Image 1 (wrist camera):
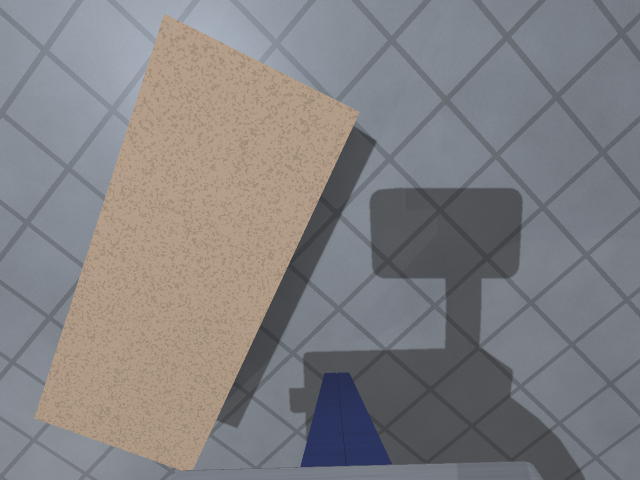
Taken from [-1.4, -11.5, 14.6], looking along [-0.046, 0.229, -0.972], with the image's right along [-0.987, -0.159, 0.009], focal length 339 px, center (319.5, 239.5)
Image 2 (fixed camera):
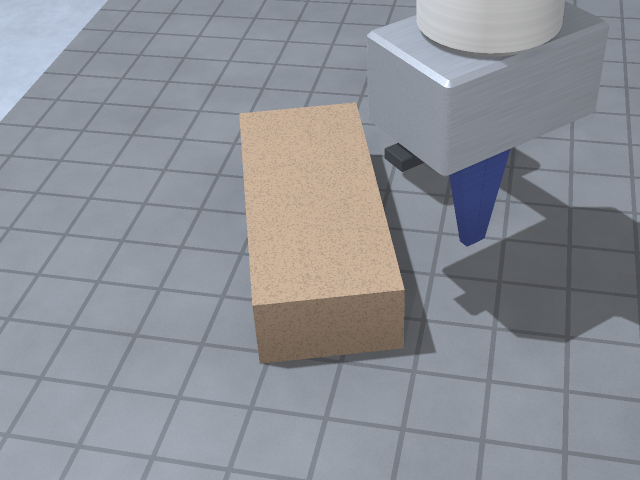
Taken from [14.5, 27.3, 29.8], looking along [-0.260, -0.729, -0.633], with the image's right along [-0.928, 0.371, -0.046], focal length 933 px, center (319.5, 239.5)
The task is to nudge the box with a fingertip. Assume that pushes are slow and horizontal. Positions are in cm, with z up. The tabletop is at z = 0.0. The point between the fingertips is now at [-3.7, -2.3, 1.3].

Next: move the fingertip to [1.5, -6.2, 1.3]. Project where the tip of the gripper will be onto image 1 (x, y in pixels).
[228, 276]

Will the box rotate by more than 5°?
No

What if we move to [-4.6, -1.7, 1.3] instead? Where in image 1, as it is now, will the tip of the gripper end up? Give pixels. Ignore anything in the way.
[352, 389]

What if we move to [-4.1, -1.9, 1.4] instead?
[342, 385]

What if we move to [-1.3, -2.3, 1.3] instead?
[282, 369]

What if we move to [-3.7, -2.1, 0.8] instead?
[335, 371]
